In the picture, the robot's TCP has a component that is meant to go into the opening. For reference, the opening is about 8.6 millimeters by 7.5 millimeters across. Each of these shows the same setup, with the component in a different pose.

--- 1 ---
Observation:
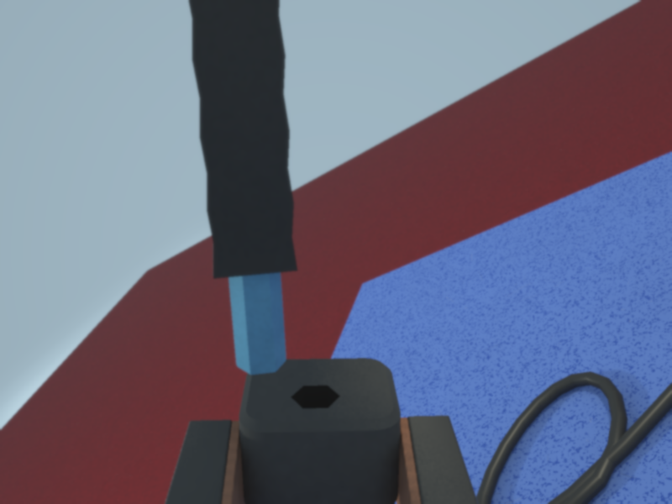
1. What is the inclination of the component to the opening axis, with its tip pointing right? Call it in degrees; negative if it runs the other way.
2
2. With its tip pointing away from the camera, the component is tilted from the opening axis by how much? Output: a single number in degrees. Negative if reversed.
-2
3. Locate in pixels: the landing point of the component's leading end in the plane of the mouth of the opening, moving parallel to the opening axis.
[264, 421]
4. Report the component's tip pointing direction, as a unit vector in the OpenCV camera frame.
[0.04, 0.95, 0.30]
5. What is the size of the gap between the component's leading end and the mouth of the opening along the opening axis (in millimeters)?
11 mm

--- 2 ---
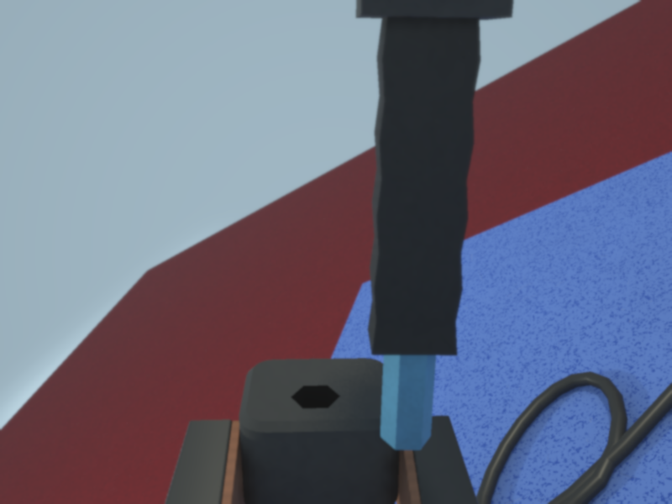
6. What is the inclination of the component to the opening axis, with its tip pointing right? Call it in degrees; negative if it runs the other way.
-1
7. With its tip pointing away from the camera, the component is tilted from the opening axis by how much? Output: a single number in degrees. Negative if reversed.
-2
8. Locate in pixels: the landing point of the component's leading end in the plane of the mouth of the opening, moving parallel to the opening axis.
[405, 439]
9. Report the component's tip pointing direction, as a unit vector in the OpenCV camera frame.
[-0.01, 0.95, 0.31]
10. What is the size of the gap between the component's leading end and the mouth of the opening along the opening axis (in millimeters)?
0 mm

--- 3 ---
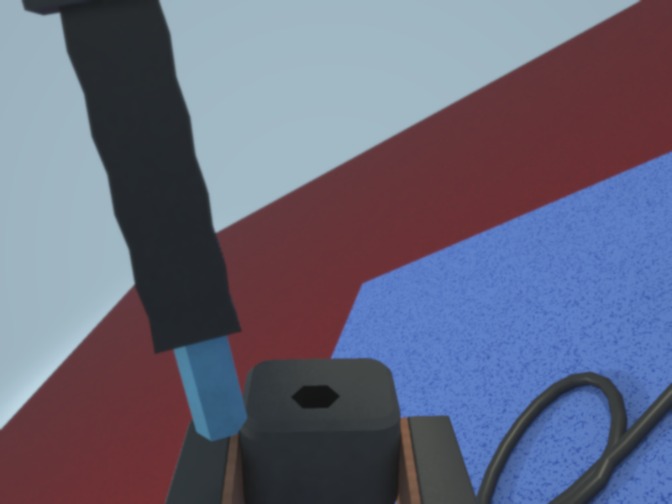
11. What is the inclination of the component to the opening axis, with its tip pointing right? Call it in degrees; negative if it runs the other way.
9
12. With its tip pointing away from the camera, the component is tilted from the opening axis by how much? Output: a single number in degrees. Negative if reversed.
-1
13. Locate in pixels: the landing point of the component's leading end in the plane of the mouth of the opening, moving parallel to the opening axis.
[223, 444]
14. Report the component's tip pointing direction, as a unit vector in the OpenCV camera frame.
[0.17, 0.93, 0.32]
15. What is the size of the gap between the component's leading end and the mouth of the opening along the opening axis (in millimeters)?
3 mm

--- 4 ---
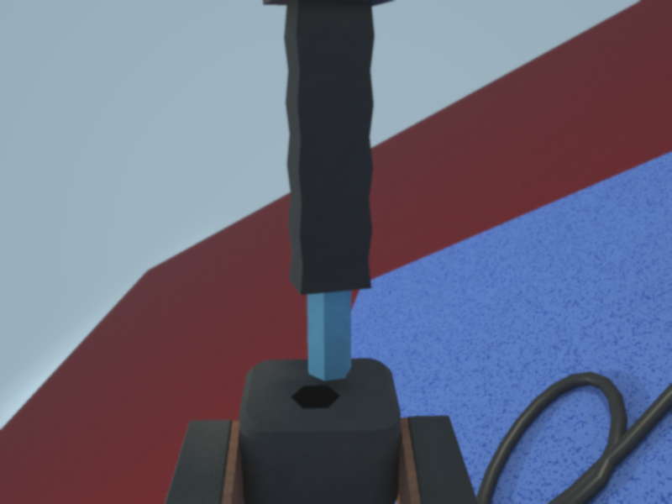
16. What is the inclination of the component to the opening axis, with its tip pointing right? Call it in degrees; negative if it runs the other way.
0
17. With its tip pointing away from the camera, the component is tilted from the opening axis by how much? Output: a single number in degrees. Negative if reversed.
-4
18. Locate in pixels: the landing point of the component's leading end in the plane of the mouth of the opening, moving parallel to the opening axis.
[330, 384]
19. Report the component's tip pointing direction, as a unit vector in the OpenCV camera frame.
[0.00, 0.96, 0.27]
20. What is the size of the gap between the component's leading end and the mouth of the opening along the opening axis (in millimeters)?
3 mm

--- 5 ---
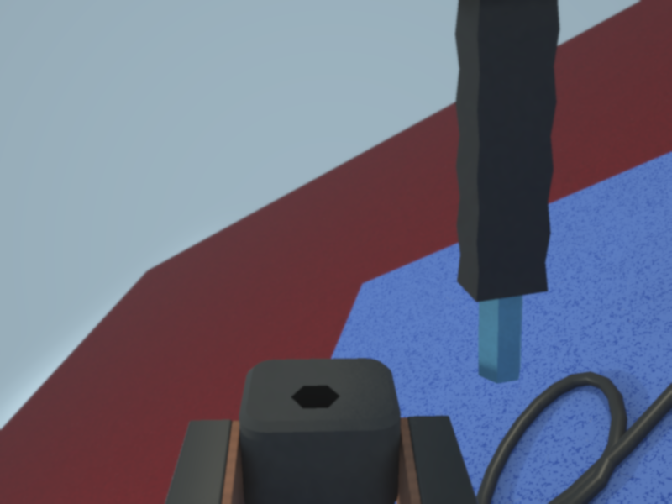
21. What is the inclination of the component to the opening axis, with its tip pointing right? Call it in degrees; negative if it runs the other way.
4
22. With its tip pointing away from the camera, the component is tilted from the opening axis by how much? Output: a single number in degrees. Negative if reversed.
2
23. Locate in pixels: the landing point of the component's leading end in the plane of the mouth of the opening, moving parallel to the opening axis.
[498, 389]
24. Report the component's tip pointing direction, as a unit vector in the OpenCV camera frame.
[0.07, 0.93, 0.35]
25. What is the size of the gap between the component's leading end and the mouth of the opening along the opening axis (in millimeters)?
3 mm

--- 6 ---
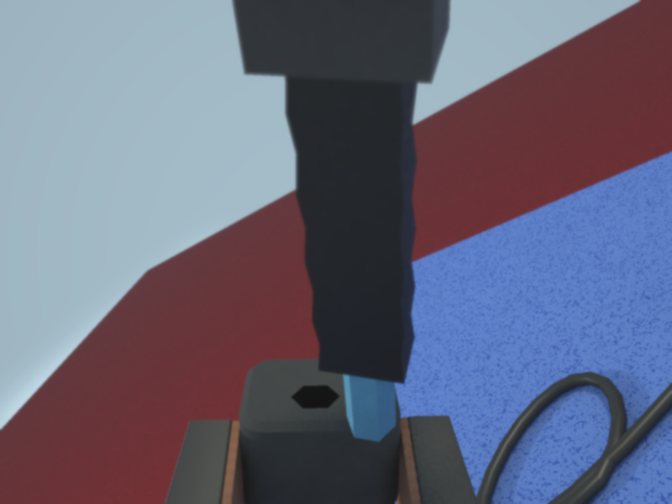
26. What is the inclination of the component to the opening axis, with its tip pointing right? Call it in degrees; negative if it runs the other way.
3
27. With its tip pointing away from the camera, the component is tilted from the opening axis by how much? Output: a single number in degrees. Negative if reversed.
21
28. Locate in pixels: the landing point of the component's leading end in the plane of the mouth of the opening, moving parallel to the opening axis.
[371, 429]
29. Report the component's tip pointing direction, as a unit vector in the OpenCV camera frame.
[0.07, 0.76, 0.64]
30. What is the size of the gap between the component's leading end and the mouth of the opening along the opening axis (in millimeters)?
1 mm

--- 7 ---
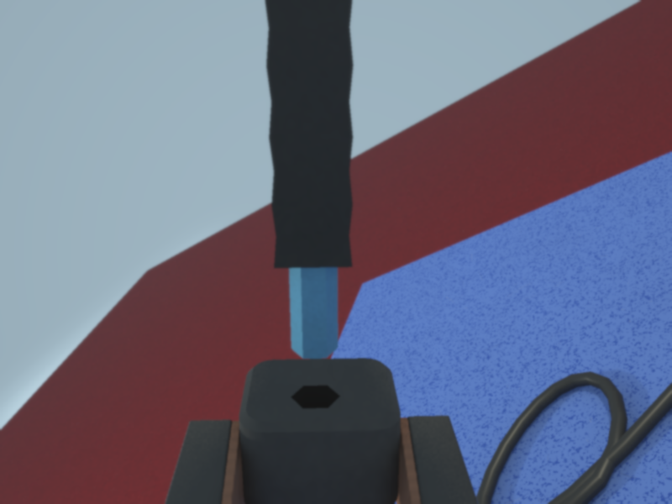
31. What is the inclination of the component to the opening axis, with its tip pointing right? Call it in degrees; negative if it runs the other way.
0
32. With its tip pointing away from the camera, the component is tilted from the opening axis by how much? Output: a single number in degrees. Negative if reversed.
0
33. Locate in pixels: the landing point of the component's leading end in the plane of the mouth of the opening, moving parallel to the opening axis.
[315, 396]
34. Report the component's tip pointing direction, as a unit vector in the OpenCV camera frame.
[0.01, 0.94, 0.33]
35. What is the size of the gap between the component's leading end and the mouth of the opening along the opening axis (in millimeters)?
9 mm

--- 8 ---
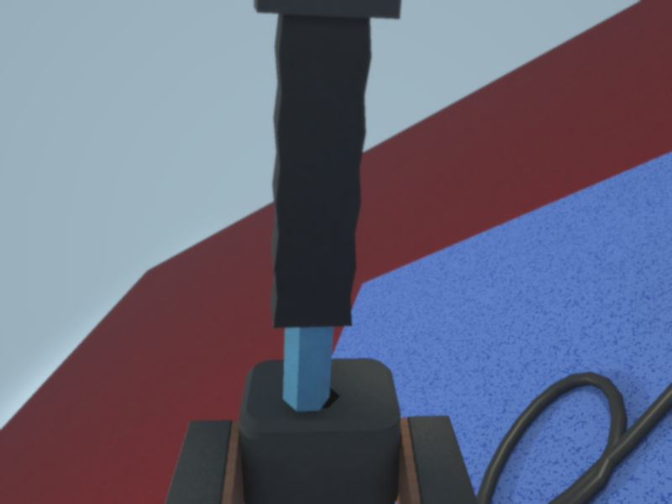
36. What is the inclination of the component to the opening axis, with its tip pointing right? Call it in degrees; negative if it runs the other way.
-3
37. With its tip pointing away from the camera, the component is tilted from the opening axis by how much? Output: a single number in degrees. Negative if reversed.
4
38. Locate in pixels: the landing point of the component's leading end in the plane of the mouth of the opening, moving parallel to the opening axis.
[306, 405]
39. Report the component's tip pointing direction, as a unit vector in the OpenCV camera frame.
[-0.05, 0.92, 0.39]
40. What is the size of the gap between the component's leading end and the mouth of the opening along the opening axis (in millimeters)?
1 mm
